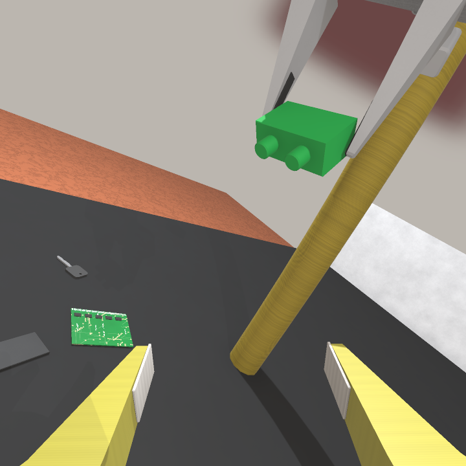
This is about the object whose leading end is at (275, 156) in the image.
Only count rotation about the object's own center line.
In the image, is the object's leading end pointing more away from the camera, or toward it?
toward
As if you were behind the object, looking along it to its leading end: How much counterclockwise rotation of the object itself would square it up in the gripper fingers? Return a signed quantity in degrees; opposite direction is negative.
10.4
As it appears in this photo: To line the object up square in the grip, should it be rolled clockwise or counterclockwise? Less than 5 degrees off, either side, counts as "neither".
clockwise
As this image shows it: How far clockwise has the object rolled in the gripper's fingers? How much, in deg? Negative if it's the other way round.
-10.4
